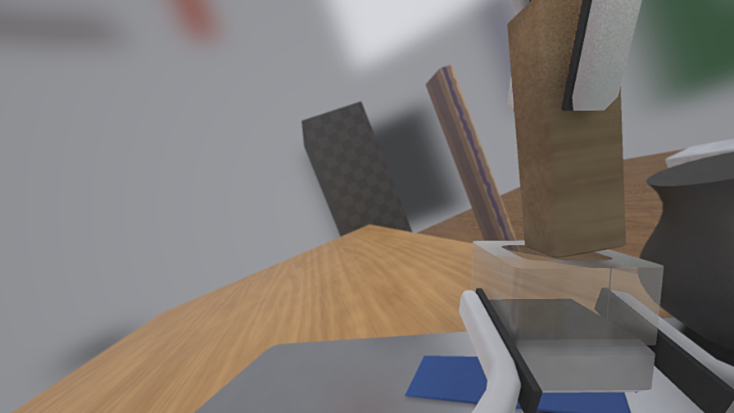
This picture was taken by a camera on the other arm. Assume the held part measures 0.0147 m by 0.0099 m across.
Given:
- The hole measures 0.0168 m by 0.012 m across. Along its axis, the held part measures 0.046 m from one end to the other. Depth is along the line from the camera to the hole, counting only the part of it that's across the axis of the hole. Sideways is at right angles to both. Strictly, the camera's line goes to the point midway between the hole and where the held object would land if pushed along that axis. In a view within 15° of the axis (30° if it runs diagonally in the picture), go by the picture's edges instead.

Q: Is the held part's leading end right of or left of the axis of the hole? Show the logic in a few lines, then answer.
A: Tip at [572, 246], hole at [552, 251]
Gap along the axis ≈ 1.2 mm
Pushed straight in, it lands at [571, 251]
Its miss has a component of 19.5 px right
Scale that way ≈ 6.0 px/mm
Offset = 19.5 / 6.0 = 3.2 mm
Final answer: Right

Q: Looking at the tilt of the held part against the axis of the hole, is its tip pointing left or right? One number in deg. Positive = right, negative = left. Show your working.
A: Tip at [572, 246]
30 mm back along its center line: [563, 93]
If it were straight, that would be at [581, 93]
The difference has a component of 19.2 px left
At about 6.54 px/mm, that's 19.2 / 6.54 = 2.9 mm
Its back end leans asin(2.9 / 30) = 6° that way, so its tip points right
Final answer: 6

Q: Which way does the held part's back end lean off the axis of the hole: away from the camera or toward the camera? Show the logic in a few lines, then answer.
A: Tip at [572, 246]
30 mm back along its center line: [563, 93]
If it were straight, that would be at [581, 93]
The difference has a component of 3.8 px toward the camera
At about 1.26 px/mm, that's 3.8 / 1.26 = 3.0 mm
Its back end leans asin(3.0 / 30) = 6° that way, so its tip points away from the camera
Final answer: Toward

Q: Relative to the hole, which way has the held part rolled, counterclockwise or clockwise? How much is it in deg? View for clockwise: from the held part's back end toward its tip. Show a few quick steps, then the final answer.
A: Across its tip, its midline runs from [537, 252] to [605, 240]
Matched to the hole, that would run from [535, 251] to [608, 240]
So it's rolled about 5° counterclockwise
Final answer: Counterclockwise, 5°
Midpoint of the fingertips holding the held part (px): [550, 111]
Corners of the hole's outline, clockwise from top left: [497, 245], [572, 244], [619, 259], [527, 260]
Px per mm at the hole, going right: 5.9
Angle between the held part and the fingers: 13°
